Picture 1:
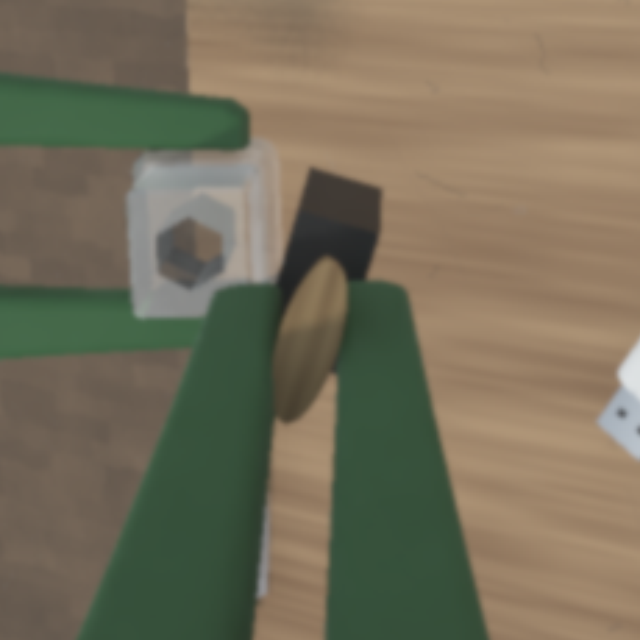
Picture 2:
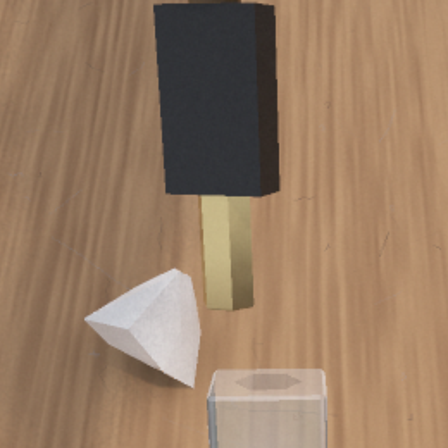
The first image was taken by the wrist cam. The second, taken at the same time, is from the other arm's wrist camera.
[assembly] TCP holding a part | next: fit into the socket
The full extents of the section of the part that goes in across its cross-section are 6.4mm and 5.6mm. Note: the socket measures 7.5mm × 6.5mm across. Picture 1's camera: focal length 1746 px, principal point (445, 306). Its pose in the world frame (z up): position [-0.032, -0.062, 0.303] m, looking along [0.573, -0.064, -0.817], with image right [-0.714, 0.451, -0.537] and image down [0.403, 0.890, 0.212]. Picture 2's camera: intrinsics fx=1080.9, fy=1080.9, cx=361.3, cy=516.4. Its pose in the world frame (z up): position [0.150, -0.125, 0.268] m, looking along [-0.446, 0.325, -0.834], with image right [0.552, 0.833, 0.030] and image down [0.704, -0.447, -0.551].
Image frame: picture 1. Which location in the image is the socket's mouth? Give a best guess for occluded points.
(189, 254)
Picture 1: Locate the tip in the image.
(332, 211)
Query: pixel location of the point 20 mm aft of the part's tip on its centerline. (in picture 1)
(324, 257)
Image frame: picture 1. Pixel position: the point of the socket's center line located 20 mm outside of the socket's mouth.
(163, 303)
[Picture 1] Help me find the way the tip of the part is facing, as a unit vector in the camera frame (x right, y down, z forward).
[-0.03, -0.24, 0.97]
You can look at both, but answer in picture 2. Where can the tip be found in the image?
(228, 305)
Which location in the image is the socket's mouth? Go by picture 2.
(268, 381)
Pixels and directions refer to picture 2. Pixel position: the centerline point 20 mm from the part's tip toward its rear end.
(220, 128)
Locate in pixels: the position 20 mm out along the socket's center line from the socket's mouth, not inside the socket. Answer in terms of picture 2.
(261, 192)
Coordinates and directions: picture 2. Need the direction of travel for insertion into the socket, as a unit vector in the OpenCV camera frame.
[0.00, 0.92, 0.38]
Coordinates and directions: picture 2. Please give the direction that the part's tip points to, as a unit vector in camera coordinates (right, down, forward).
[0.00, 0.92, 0.38]
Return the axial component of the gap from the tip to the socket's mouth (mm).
5.5 mm
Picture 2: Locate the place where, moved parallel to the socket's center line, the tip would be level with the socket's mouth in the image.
(230, 351)
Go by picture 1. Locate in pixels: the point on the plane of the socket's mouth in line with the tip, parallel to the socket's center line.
(334, 201)
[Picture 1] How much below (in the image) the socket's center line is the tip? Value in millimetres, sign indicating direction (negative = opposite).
-5.2
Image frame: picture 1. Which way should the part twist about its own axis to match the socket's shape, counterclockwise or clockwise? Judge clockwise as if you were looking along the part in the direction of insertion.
Counterclockwise
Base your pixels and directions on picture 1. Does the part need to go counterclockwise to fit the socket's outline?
Yes
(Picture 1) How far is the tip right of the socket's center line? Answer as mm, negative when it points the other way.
+14.1
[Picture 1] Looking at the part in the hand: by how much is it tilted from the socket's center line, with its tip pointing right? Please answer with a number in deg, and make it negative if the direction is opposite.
0
